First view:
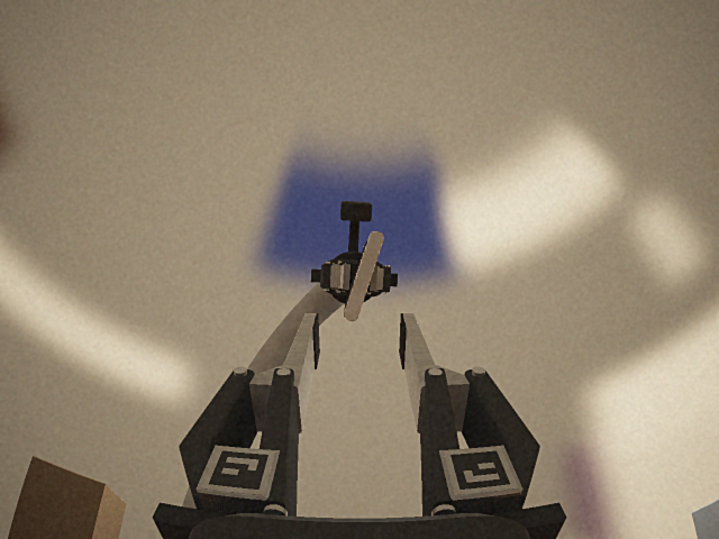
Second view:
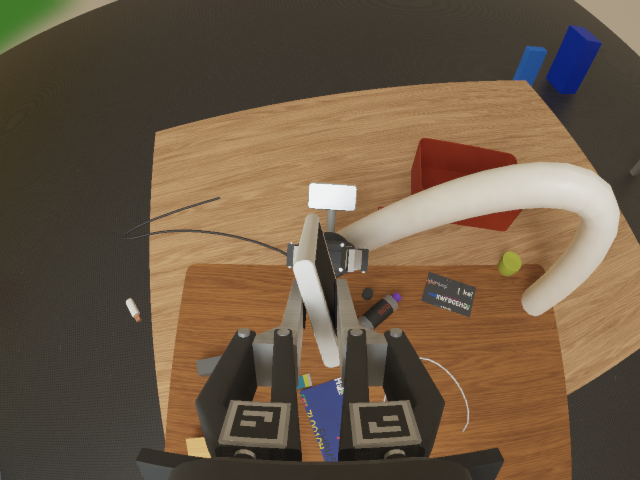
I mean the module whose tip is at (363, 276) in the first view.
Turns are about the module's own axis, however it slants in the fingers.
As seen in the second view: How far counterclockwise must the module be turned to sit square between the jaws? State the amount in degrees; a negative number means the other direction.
-15
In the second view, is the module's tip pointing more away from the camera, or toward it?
away
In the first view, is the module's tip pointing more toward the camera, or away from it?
toward
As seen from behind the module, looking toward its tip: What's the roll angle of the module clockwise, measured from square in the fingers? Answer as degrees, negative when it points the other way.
-15
